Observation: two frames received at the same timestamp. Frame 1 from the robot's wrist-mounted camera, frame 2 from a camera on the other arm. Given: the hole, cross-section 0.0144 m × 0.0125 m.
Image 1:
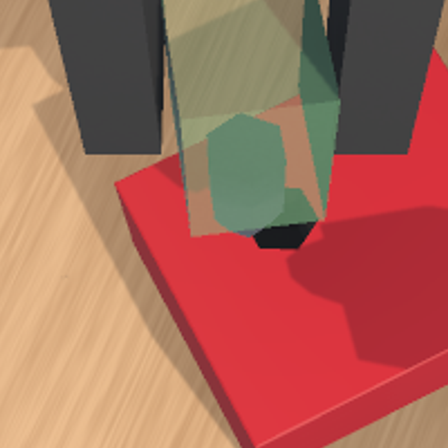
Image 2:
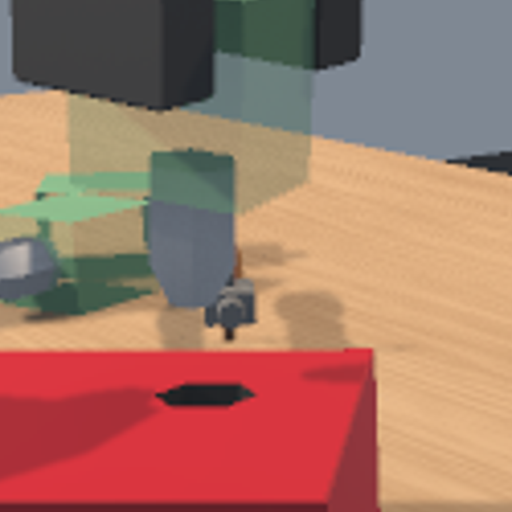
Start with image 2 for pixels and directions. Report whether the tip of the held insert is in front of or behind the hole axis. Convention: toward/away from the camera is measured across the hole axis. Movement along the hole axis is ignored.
behind

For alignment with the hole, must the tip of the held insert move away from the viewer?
no

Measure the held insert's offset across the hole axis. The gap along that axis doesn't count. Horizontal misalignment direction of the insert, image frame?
left

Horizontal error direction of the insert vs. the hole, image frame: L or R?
L

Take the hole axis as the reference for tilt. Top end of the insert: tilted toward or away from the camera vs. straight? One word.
toward

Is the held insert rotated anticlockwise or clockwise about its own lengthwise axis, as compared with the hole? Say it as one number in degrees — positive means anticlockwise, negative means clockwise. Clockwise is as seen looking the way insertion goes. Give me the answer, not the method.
-19

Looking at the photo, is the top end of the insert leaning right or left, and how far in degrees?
Right, 4°
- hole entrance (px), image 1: (280, 218)
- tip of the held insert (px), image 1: (246, 220)
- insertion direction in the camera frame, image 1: [0.03, 0.22, 0.97]
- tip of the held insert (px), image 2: (191, 300)
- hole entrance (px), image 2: (206, 394)
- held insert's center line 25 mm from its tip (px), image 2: (192, 123)
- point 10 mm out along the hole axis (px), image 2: (201, 324)
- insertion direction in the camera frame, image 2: [0.01, 0.93, 0.36]
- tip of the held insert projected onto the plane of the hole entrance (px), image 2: (196, 378)
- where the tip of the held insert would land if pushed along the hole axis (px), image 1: (248, 248)

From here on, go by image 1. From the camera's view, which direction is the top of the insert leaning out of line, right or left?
Right

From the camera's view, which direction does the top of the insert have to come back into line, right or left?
Left
